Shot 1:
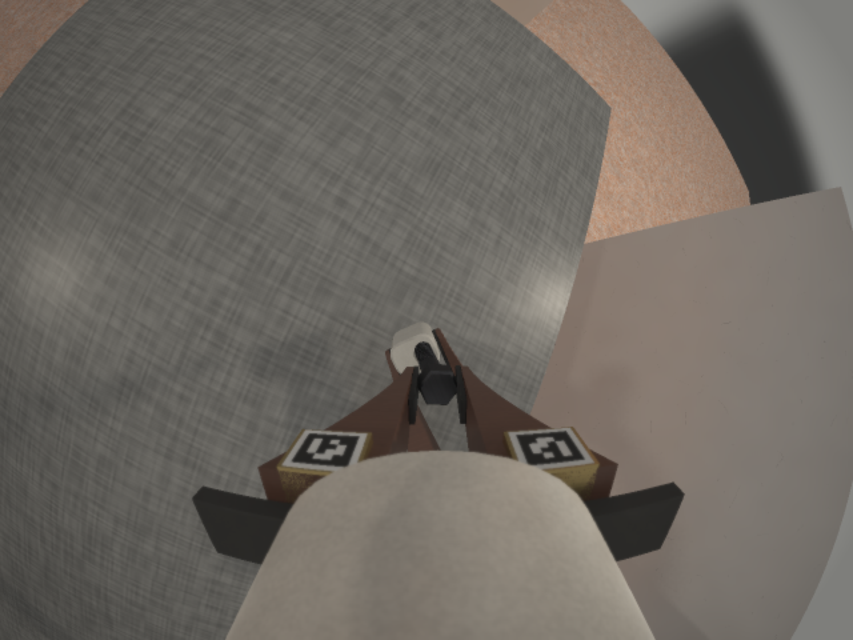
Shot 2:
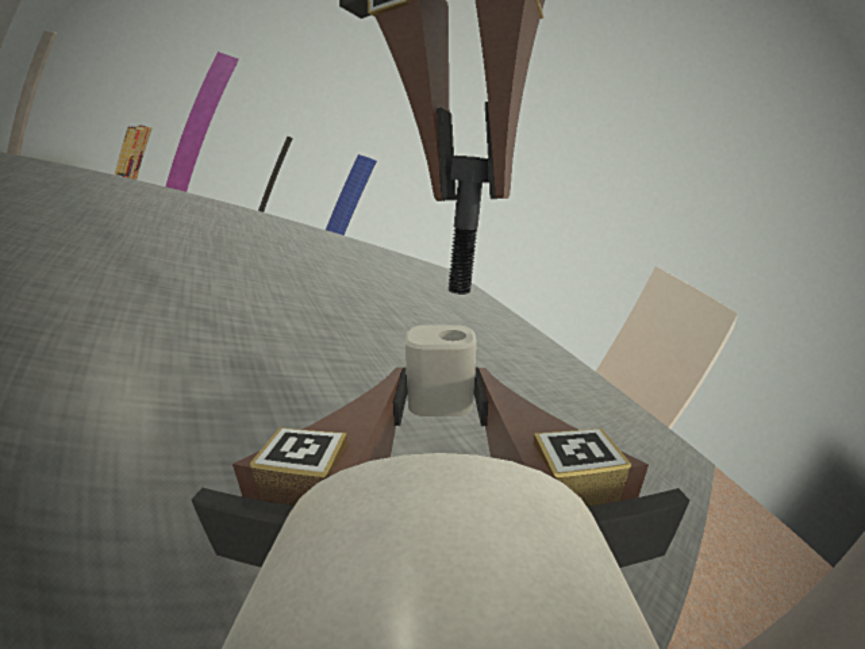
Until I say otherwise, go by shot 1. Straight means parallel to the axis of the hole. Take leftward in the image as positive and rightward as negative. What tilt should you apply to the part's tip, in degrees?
-5°

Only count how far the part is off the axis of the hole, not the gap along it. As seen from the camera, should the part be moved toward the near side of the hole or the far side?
far

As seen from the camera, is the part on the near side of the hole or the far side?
near
